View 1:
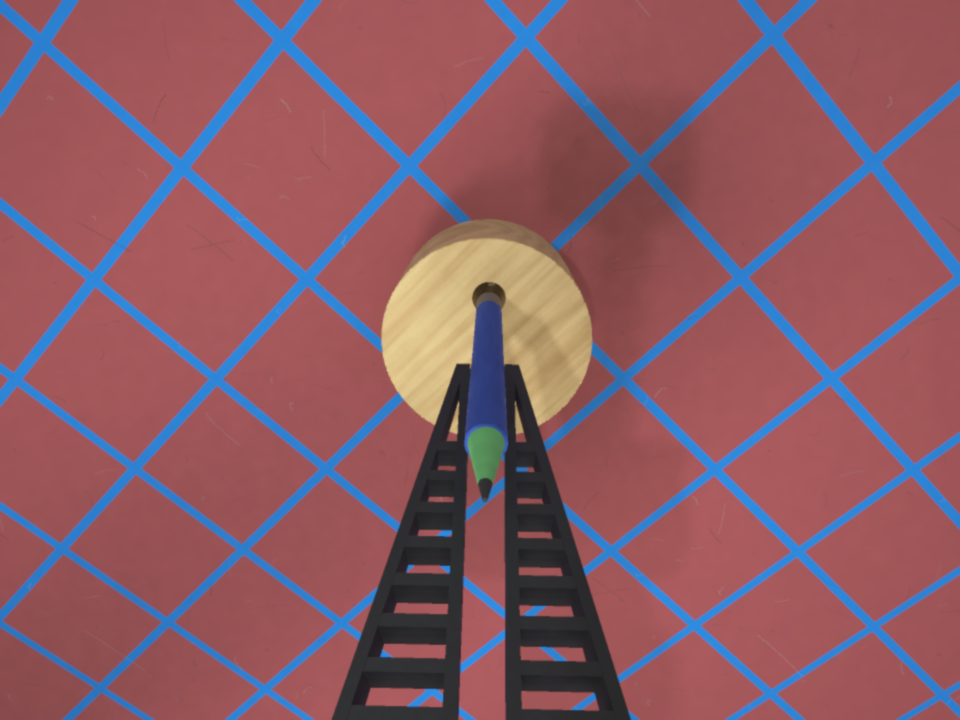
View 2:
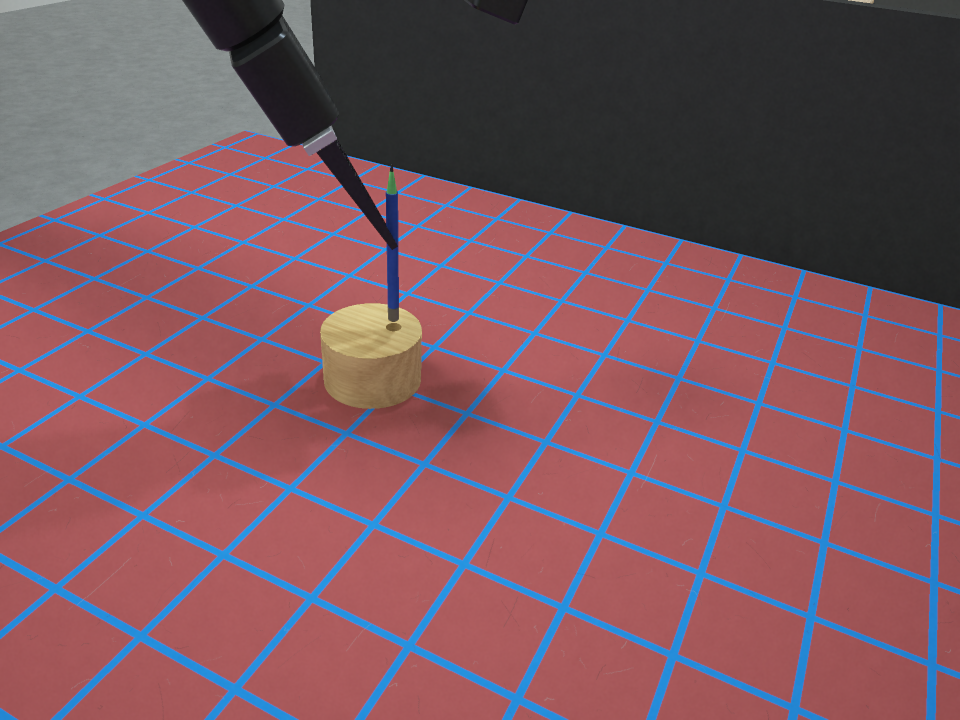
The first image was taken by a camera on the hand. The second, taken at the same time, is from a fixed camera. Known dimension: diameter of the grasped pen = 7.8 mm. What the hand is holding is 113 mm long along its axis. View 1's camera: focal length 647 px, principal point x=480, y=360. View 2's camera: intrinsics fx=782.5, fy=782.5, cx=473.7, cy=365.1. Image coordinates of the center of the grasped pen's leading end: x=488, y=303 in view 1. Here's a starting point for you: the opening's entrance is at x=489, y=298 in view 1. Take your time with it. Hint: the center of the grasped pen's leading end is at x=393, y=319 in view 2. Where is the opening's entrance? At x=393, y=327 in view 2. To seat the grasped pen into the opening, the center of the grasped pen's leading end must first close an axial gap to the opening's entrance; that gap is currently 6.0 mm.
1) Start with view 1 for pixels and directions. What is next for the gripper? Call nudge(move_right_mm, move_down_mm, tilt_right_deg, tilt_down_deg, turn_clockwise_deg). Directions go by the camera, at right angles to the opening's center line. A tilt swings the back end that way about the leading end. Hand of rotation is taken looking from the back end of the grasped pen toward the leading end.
nudge(0.0, -0.1, 0, 0, 0)
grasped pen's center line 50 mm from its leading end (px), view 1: x=487, y=357
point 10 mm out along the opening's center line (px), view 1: x=488, y=306
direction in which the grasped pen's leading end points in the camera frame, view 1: [0.02, -0.35, 0.94]
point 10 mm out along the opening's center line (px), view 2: x=393, y=314
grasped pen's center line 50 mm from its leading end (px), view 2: x=392, y=255
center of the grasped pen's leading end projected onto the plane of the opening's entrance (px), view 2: x=393, y=327
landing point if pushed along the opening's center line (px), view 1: x=489, y=298
